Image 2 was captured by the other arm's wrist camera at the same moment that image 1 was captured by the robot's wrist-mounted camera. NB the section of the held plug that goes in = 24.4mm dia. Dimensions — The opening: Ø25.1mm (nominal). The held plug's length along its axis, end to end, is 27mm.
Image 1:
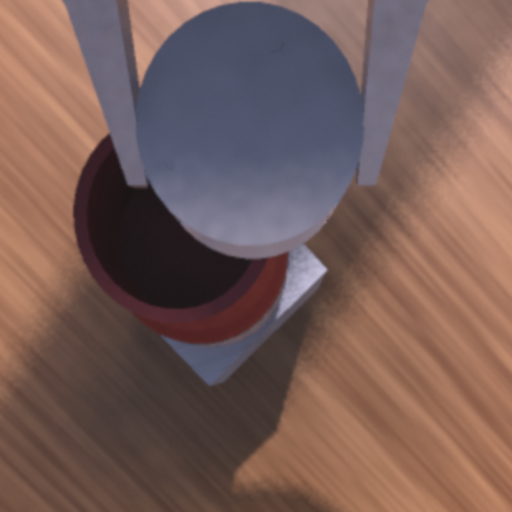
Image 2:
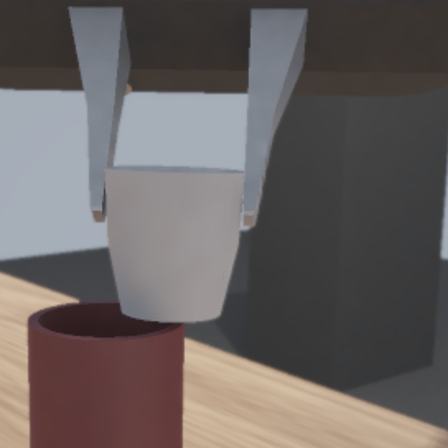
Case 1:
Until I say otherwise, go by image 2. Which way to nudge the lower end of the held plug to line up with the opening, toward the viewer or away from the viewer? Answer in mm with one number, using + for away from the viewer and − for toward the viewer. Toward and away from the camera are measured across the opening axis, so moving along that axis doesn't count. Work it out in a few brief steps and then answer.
Bottom at (171,311), opening at (106,318)
Gap along the axis ≈ 0.6 mm
Pushed straight in, it lands at (171,315)
Its miss has a component of 3.9 px away from the viewer
Scale that way ≈ 1.36 px/mm
Offset = 3.9 / 1.36 = 2.9 mm
=> -2.9
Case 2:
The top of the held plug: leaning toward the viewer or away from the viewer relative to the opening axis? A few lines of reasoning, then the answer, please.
Bottom at (171,311)
20 mm back along its center line: (174,205)
If it were straight, that would be at (172,206)
The difference has a component of 0.8 px away from the viewer
At about 0.77 px/mm, that's 0.8 / 0.77 = 1.0 mm
Its top leans asin(1.0 / 20) = 3° that way, so its bottom points toward the viewer
=> away
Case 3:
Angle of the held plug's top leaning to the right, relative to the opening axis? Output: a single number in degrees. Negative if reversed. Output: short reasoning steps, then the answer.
Bottom at (171,311)
20 mm back along its center line: (174,205)
If it were straight, that would be at (172,206)
The difference has a component of 1.9 px to the right
At about 5.42 px/mm, that's 1.9 / 5.42 = 0.4 mm
Its top leans asin(0.4 / 20) = 1° that way, so its bottom points to the left
=> 1
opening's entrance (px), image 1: (174,218)
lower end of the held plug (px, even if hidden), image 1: (254,184)
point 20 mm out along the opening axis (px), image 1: (155,193)
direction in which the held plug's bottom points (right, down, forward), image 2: [-0.03, 0.98, 0.17]
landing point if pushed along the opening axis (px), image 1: (254,185)
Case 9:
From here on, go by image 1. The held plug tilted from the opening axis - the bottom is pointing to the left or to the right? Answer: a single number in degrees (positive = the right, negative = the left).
-1
